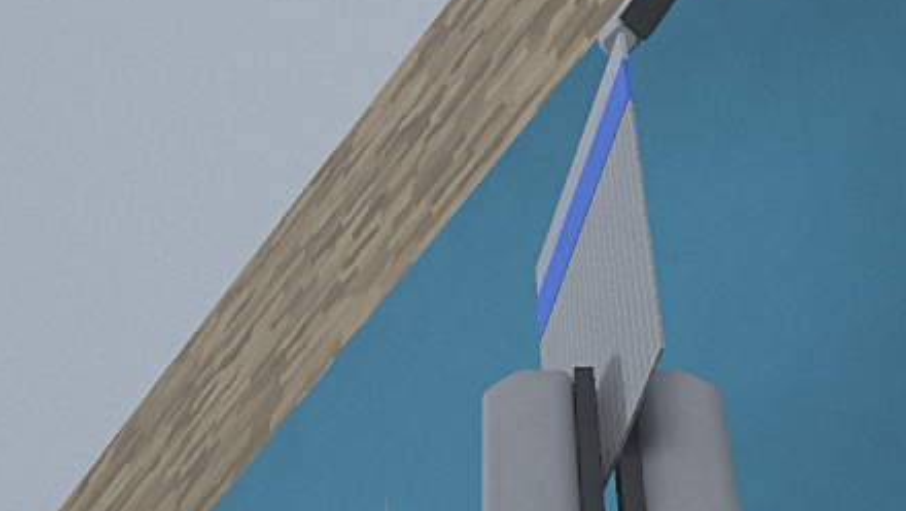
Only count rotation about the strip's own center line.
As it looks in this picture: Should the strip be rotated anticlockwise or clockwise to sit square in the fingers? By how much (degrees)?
Anticlockwise, 14°
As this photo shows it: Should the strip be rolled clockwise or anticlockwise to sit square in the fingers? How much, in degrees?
Anticlockwise, 14°
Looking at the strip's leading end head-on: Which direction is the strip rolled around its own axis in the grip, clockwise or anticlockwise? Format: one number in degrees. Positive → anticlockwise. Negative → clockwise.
+14
